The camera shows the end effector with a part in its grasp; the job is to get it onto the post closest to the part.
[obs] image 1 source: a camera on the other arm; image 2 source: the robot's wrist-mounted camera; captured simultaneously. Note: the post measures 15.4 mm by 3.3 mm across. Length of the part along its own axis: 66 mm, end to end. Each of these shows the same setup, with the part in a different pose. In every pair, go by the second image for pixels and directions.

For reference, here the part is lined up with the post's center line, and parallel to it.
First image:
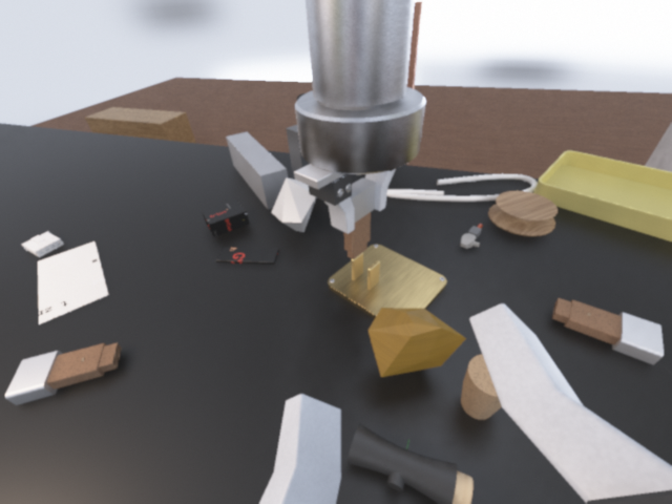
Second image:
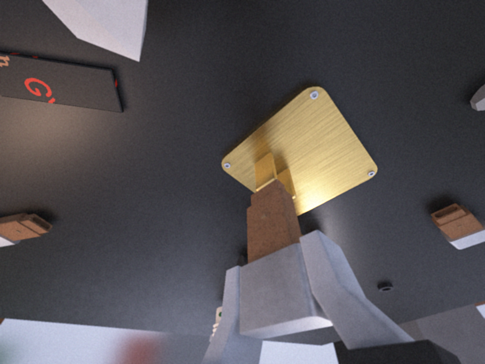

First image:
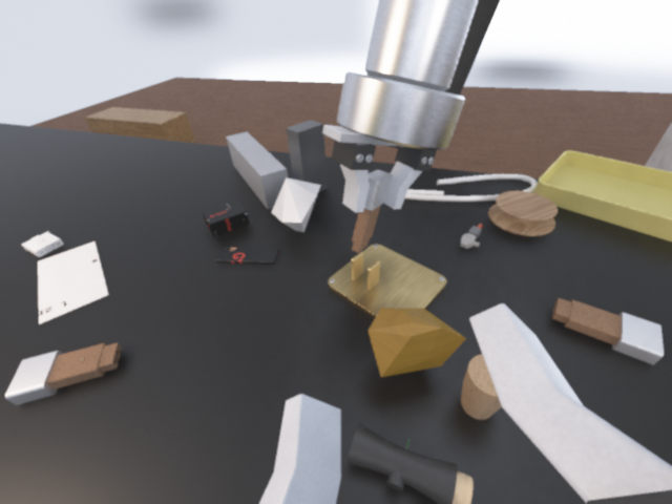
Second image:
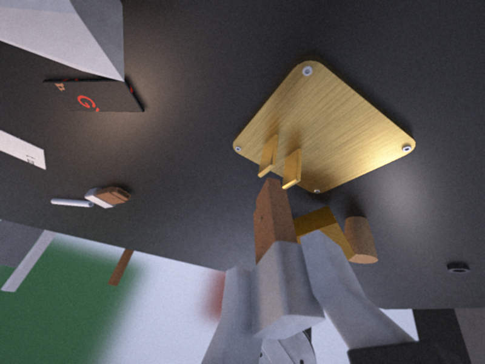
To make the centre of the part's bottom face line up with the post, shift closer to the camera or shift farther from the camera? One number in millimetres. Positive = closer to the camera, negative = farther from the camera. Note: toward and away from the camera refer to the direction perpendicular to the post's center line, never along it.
2
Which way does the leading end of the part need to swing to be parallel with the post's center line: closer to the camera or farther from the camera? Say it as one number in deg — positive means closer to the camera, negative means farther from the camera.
13
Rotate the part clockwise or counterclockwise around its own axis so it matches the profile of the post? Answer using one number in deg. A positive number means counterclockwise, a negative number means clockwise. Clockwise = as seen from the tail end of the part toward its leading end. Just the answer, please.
-14
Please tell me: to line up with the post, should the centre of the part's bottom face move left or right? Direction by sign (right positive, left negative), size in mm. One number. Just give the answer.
-2
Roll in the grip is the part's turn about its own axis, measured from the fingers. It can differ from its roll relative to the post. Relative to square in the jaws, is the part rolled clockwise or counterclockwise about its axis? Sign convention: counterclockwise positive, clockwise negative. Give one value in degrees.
29
